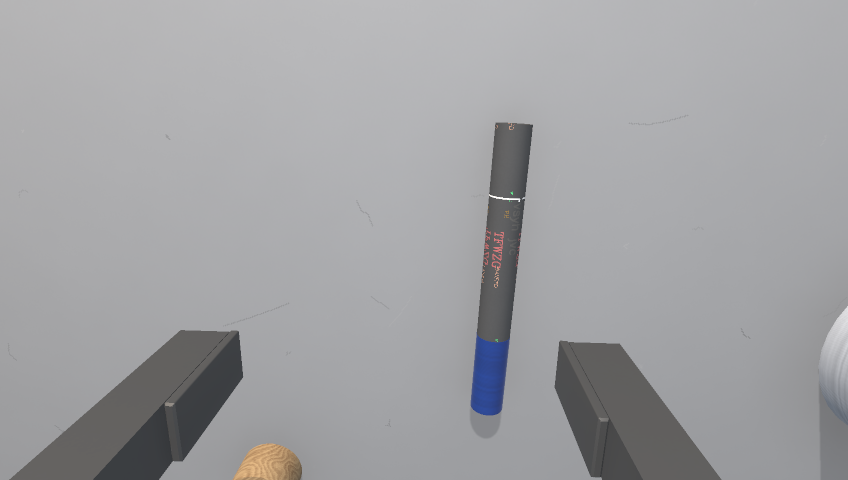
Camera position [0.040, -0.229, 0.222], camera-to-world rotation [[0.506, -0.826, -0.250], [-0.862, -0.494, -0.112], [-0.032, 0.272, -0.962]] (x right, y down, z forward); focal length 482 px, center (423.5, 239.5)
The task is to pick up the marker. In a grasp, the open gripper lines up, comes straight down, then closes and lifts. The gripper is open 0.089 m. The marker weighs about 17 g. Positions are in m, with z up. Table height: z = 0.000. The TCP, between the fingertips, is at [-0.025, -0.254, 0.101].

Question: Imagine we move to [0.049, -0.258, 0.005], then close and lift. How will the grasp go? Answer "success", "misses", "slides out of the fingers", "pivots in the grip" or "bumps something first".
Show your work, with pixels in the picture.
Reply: Open fingertips: [405, 119] and [610, 123]
Their height above the table: 0.005 m
Way in: clear.
The fingers overlap it by 0.011 m from their tips.
Width at the pads: 0.015 m
Once gripped, the pads press on it head-on.
Weight: about 17 g
Center of mass: [498, 277], 0.068 m horizontally from the middle of where it's gripped
The pads can hold that.
Answer: success

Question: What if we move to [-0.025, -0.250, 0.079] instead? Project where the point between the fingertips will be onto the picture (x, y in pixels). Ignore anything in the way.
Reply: [392, 318]

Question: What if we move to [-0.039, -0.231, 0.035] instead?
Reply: [346, 277]
